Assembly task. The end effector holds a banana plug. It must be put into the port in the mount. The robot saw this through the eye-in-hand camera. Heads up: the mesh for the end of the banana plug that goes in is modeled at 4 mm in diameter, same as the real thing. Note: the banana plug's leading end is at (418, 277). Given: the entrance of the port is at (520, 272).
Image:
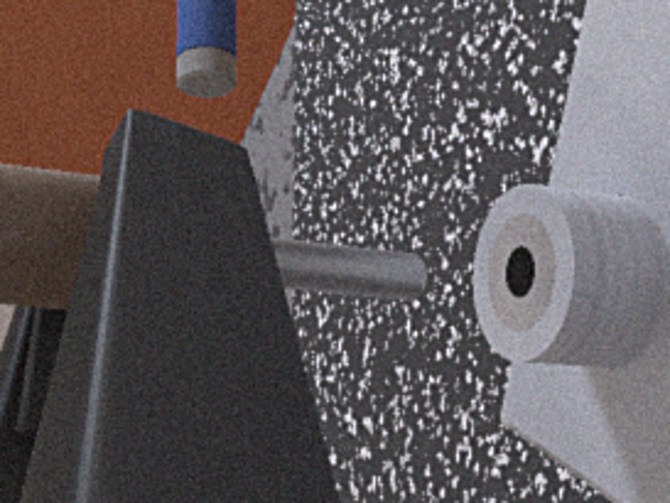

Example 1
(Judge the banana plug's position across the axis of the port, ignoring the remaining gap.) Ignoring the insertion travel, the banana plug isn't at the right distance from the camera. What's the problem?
It's too far from the camera.

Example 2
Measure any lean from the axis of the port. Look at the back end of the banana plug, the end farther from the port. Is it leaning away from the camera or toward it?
Away
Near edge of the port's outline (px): (535, 273)
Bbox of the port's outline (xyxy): [506, 246, 535, 298]
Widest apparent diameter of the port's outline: 52 px
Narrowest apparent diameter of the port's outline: 29 px
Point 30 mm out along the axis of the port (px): (191, 239)
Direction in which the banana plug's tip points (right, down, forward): [0.92, 0.15, 0.37]
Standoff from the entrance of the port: 8 mm
